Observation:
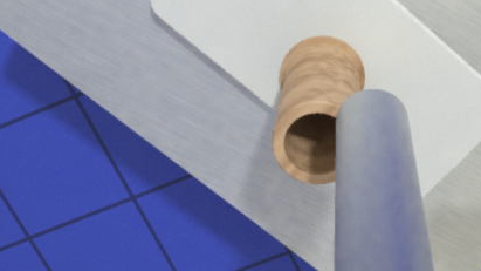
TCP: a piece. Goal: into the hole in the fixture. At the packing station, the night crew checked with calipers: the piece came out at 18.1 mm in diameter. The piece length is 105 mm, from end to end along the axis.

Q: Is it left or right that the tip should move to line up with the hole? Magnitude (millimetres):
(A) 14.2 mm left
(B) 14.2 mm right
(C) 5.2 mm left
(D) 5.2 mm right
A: A

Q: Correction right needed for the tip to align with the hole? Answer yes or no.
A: No

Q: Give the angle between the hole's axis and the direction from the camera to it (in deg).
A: 26°

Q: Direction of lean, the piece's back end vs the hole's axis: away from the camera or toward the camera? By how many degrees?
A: Away, 6°

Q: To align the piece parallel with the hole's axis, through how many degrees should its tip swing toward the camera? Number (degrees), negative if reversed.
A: -6

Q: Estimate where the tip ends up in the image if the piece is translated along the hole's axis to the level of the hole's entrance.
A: (370, 100)

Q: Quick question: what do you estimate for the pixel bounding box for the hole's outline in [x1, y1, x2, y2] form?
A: [283, 112, 351, 174]

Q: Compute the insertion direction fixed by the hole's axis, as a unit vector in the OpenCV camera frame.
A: [-0.02, -0.30, 0.95]

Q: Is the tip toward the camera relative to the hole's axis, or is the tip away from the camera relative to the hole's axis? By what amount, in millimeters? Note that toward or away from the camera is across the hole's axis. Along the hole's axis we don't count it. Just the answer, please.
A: Toward, 12.5 mm

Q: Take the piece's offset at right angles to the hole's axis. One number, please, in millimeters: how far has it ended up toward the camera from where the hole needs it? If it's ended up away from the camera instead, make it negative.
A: +12.5 mm

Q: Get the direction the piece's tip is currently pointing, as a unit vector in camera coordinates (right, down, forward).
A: [-0.02, -0.39, 0.92]

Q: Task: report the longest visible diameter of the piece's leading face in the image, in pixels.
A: 62 px

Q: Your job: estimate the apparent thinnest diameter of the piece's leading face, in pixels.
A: 54 px

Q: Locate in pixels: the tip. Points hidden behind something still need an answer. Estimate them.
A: (372, 118)
